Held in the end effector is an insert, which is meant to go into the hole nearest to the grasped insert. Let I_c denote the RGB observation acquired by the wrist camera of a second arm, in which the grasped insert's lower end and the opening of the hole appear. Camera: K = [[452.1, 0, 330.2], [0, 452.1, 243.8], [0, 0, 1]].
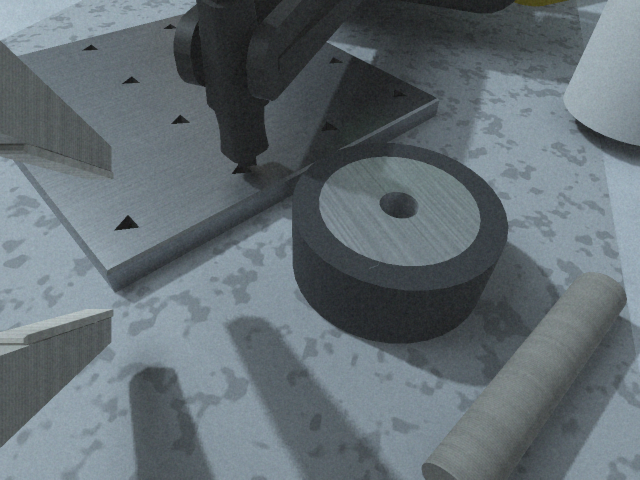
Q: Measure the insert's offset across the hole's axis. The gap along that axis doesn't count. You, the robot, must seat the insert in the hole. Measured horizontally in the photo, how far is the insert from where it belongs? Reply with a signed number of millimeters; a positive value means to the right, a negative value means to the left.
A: +1.8 mm
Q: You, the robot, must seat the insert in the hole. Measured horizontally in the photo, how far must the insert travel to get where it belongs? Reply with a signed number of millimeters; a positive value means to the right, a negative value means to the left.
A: -1.8 mm
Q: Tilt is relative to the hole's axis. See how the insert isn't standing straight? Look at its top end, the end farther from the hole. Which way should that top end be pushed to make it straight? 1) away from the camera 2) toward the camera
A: 1
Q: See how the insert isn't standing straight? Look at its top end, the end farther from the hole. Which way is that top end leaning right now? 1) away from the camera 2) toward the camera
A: 2
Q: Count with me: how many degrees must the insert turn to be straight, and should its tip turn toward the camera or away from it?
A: 6.4 degrees, toward the camera.
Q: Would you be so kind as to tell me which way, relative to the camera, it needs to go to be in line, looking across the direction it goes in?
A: Toward the camera
